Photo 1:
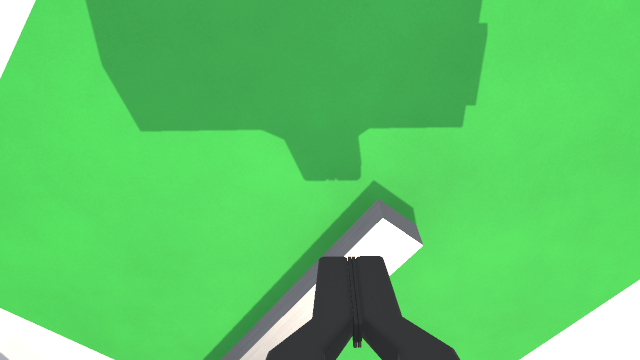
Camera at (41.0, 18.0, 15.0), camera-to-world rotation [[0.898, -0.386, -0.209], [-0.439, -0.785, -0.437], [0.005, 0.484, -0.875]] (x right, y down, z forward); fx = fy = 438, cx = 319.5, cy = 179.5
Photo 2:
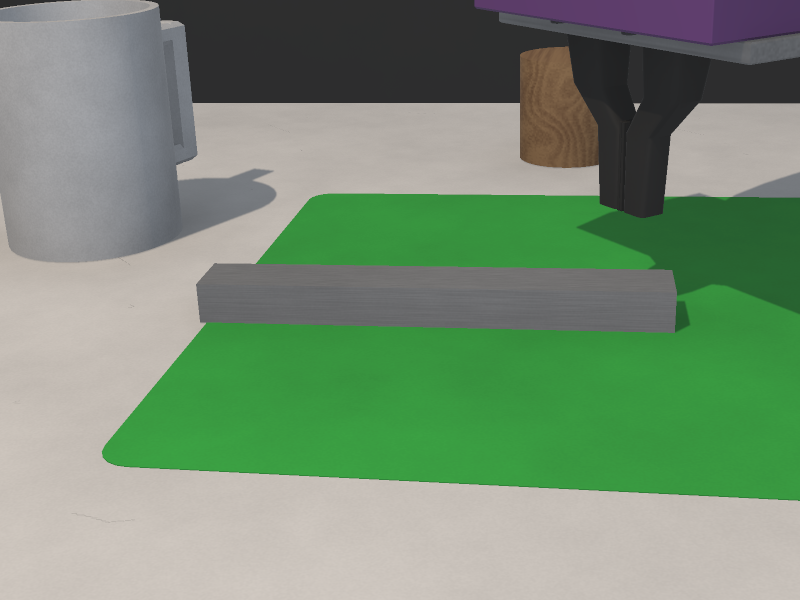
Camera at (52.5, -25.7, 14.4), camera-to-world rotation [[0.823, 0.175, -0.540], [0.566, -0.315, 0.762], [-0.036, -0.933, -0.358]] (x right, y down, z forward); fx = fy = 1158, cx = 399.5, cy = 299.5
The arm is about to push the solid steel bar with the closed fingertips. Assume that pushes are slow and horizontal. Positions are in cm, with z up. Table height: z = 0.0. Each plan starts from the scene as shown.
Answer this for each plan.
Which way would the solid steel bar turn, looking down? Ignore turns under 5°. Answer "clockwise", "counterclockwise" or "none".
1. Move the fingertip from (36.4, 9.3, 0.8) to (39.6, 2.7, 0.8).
clockwise
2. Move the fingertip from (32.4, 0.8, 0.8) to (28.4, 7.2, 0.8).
clockwise
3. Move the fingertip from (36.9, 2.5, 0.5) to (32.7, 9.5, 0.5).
counterclockwise
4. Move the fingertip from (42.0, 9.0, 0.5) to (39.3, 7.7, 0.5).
none
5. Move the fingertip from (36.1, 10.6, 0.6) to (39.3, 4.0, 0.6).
clockwise
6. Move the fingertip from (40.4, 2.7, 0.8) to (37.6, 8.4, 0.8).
counterclockwise
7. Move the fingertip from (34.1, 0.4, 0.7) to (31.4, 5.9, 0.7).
clockwise
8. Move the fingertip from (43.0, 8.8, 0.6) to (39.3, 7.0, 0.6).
none
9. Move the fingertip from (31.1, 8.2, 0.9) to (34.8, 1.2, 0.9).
clockwise
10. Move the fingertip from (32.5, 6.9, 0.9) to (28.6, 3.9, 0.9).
none
